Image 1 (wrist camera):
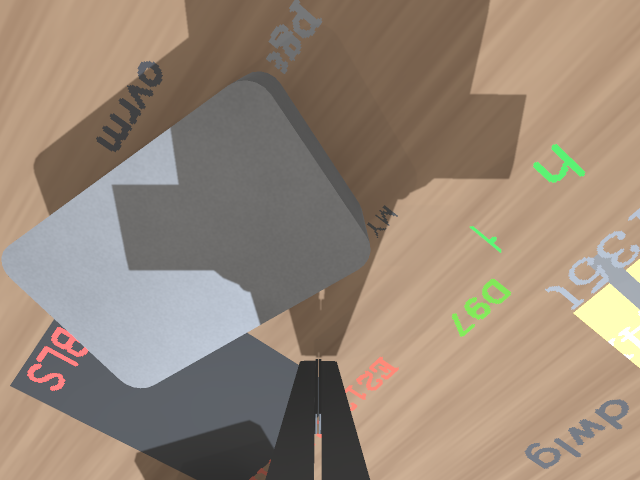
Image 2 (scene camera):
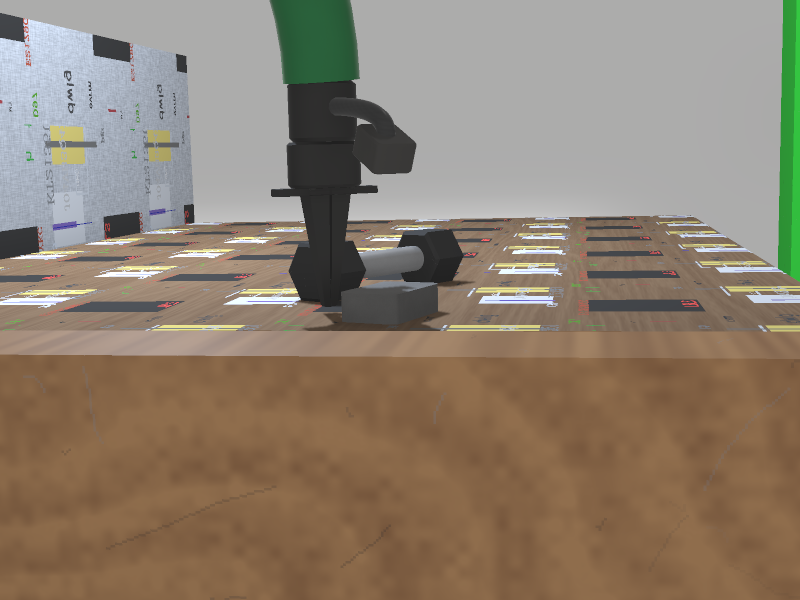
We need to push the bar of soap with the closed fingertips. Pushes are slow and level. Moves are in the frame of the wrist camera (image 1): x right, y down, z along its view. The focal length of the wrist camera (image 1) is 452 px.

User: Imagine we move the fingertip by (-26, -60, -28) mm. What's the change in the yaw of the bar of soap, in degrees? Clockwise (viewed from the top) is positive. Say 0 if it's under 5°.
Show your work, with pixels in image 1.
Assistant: The push goes from (318, 368) to (213, 158).
In image 1, it goes mostly up.
The center of mass is at (196, 238). Projected to the push's height, it's at (202, 229).
The push's line passes right of the center of mass.
Pushing up, right of the center of mass, turns it counterclockwise.
Answer: -37
